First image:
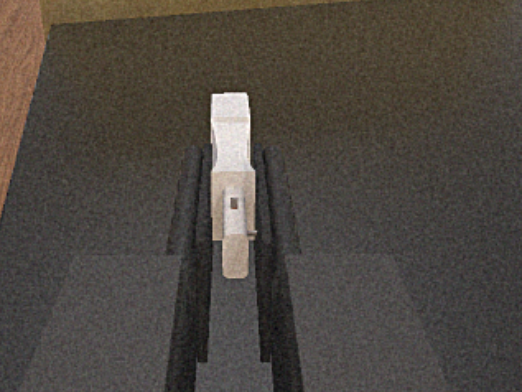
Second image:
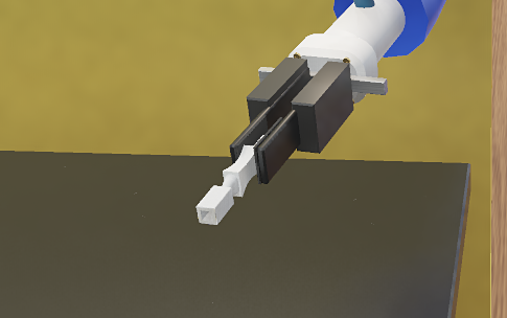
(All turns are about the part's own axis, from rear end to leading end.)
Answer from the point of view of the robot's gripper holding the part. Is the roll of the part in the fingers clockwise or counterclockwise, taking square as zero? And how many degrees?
0.0 degrees
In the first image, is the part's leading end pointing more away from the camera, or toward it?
away
